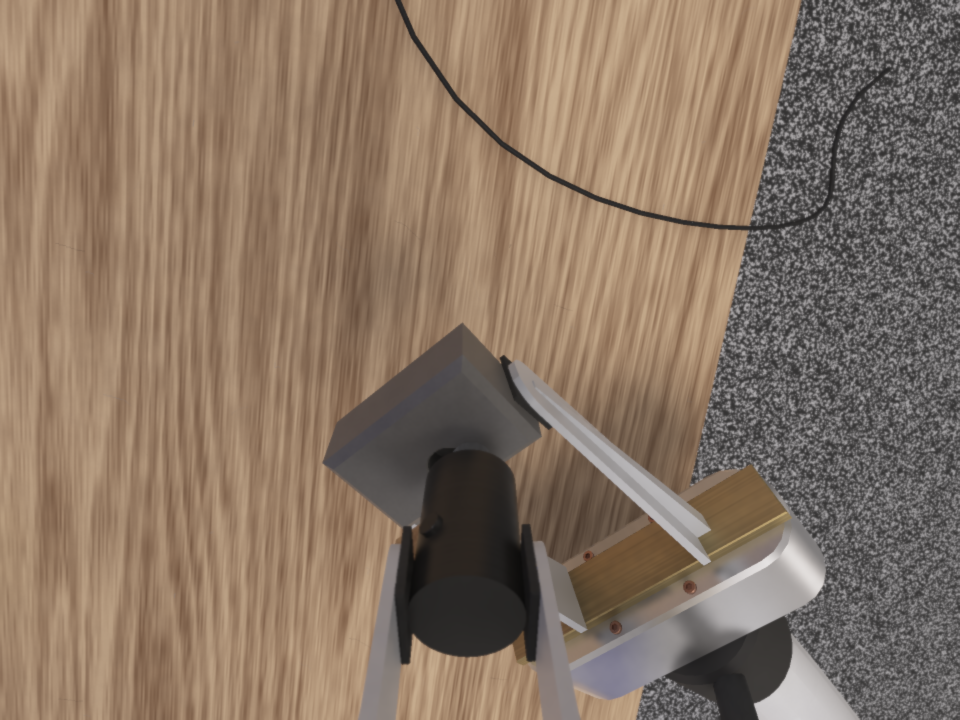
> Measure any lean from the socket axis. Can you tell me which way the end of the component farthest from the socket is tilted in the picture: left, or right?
Left
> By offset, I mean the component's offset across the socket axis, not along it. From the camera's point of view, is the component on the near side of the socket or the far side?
The near side.
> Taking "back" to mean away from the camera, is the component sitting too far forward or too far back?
too far forward
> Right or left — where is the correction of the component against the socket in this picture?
Left
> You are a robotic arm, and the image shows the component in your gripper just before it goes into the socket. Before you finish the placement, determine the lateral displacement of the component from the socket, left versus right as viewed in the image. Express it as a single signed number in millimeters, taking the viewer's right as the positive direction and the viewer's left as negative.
+5.8 mm
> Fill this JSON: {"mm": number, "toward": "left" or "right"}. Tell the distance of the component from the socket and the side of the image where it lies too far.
{"mm": 5.8, "toward": "right"}
